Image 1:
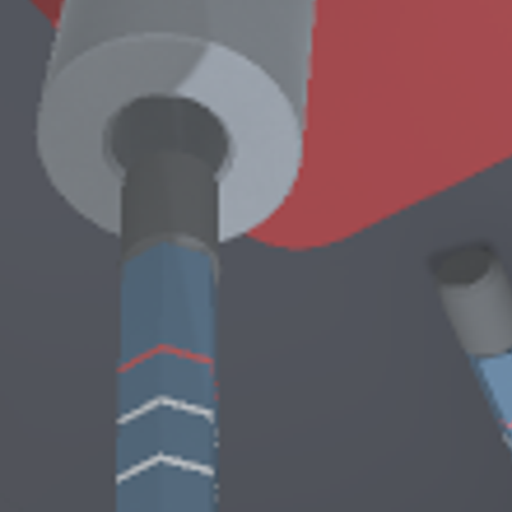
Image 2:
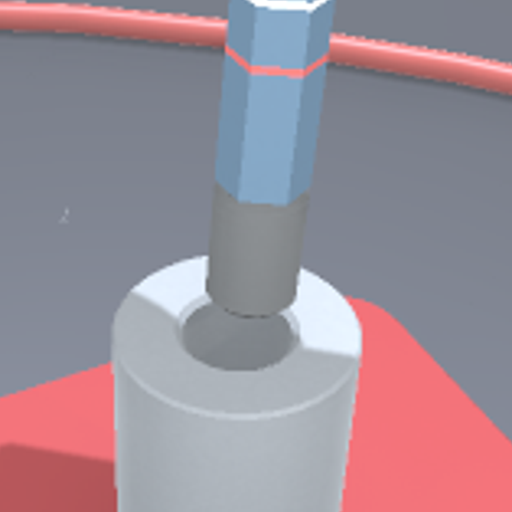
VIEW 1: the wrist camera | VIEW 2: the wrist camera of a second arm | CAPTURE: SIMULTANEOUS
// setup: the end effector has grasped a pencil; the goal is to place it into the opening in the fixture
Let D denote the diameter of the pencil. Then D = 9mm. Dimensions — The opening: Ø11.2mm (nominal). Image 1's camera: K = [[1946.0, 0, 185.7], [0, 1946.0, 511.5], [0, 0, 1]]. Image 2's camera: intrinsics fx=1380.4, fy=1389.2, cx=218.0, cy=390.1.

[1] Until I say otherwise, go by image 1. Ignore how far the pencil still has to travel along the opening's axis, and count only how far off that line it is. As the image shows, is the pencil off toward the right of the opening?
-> Yes

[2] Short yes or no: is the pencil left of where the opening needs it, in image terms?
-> No

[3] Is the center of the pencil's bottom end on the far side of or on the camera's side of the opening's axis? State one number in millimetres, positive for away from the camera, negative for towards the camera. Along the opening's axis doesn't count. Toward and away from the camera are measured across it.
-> 0.9

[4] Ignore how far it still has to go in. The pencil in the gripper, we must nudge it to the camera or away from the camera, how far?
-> To the camera, 0.9 mm.
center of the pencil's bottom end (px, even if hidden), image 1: (170,181)
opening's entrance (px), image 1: (167,148)
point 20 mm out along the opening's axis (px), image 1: (144,291)
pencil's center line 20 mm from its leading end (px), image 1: (169,335)
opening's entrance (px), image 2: (237,328)
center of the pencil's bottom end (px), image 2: (250,298)
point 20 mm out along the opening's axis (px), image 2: (246,159)
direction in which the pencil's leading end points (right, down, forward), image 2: [-0.08, 0.79, 0.61]
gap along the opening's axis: 3.6 mm
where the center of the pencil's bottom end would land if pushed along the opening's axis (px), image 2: (248,326)
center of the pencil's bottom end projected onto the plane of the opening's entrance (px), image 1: (174,156)

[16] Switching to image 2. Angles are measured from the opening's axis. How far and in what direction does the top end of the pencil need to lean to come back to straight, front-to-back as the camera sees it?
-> 5° toward the camera

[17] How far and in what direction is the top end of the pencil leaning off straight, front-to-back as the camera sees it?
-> 5° away from the camera

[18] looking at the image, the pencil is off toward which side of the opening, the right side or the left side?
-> the right side
